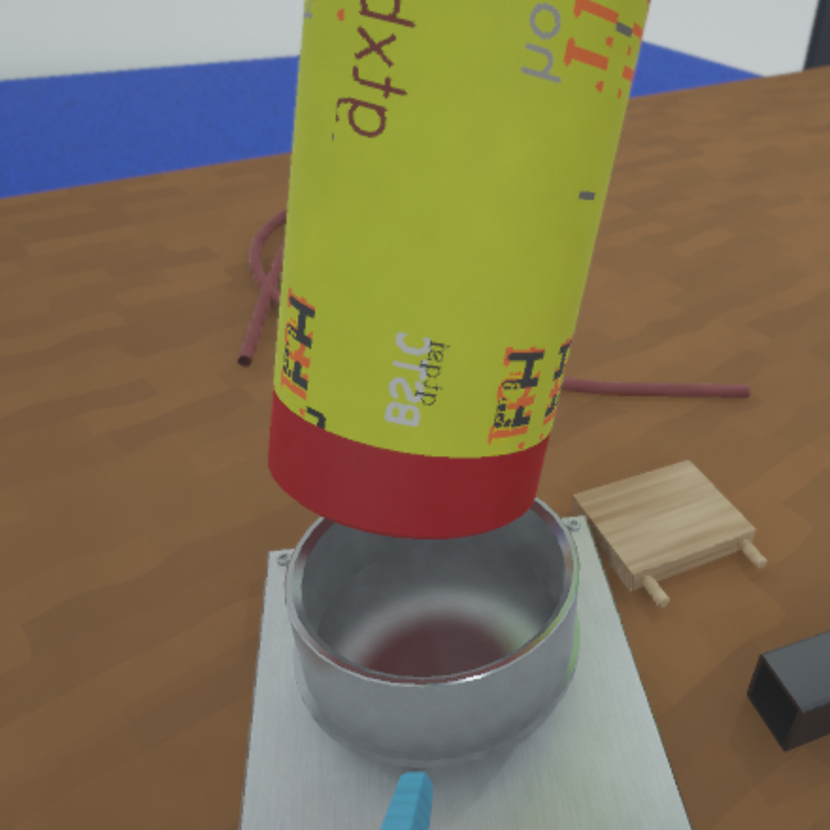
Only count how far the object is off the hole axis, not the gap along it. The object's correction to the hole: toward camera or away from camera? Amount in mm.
Toward camera, 11.2 mm.

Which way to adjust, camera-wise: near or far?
Near.

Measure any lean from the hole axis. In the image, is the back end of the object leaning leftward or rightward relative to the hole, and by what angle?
Rightward, 12.1°

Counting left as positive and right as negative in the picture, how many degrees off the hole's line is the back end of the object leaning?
-12.1°

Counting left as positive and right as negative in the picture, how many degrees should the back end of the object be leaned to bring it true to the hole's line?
12.1°

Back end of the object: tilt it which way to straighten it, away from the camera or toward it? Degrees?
Toward the camera, 12.6°

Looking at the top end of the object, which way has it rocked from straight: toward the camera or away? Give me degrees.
Away from the camera, 12.6°

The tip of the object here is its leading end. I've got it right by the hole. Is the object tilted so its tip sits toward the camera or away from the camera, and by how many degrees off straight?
Tip toward the camera, 12.6°

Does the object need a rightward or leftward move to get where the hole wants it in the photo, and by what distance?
Rightward, 5.5 mm
